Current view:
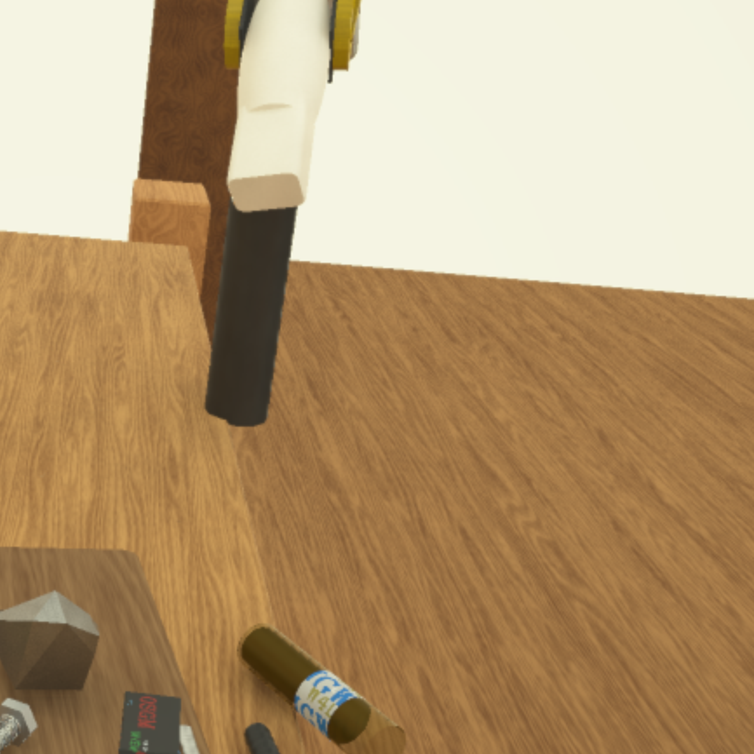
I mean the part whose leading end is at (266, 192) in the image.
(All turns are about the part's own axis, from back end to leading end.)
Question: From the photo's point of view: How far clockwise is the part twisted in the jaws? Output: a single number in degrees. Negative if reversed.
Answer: -12
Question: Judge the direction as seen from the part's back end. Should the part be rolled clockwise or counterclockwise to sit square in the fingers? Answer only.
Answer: counterclockwise
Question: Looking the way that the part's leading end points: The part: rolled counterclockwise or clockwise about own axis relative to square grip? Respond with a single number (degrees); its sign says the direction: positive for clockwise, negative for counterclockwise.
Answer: 12
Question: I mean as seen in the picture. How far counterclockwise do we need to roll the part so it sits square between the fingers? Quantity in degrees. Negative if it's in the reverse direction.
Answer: -12
